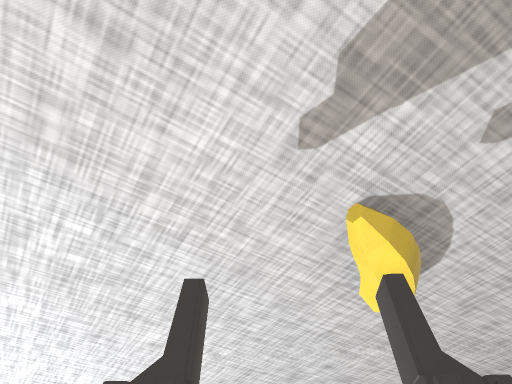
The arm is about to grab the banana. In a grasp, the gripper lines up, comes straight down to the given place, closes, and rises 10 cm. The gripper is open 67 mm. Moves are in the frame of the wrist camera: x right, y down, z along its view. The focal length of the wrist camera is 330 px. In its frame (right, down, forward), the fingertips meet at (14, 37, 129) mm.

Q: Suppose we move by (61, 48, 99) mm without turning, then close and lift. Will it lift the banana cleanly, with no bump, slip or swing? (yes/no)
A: no

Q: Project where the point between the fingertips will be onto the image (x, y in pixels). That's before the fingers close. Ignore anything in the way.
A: (365, 315)
